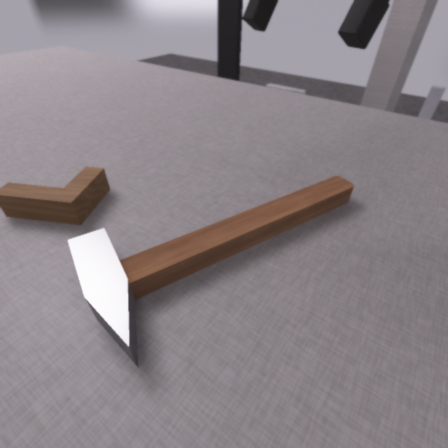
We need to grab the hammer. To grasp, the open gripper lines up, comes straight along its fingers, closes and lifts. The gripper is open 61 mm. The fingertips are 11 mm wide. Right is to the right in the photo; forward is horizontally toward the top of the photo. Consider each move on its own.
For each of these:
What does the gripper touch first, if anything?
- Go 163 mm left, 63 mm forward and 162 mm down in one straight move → The table
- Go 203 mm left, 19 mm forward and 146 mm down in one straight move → The L-shaped part
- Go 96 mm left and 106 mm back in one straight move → Nothing
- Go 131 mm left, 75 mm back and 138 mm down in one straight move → The hammer
